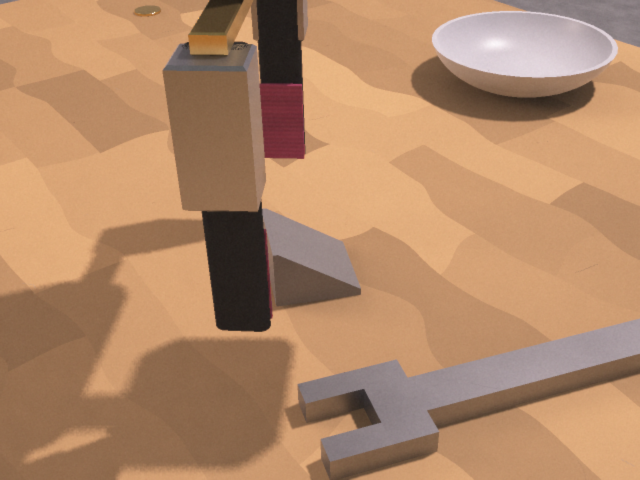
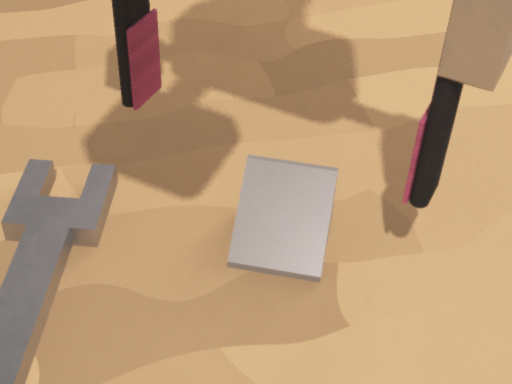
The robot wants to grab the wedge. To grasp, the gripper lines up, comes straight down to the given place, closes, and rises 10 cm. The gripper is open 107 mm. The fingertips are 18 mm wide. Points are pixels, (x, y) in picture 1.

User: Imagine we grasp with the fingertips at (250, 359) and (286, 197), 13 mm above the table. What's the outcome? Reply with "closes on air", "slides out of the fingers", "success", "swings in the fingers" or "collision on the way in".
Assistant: success

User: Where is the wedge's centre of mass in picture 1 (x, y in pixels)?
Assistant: (299, 259)
